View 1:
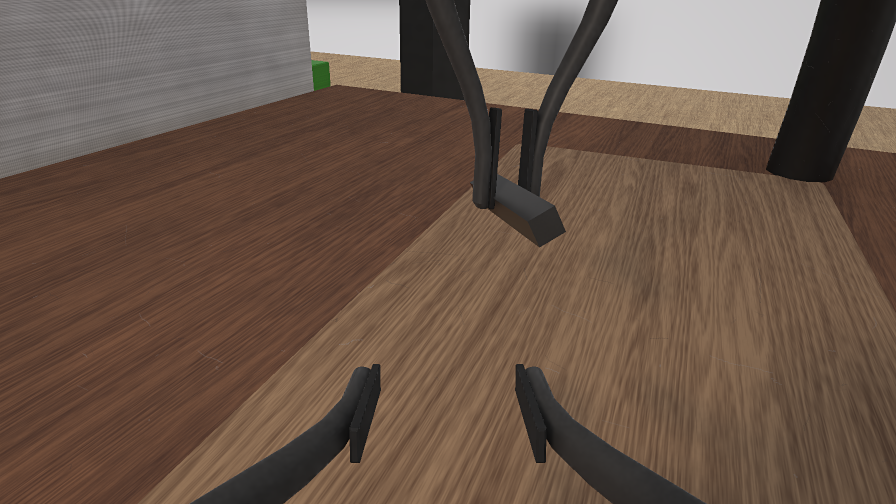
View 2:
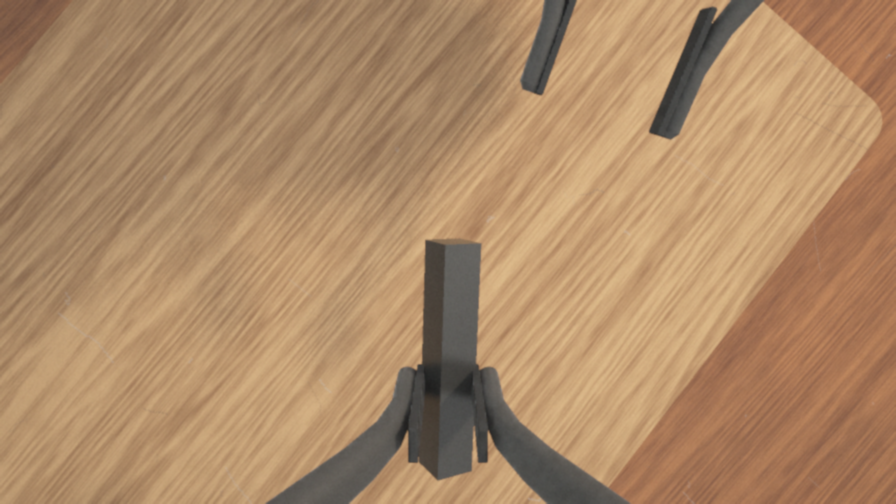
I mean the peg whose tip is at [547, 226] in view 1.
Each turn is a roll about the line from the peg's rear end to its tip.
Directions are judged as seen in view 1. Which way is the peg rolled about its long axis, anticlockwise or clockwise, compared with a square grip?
anticlockwise
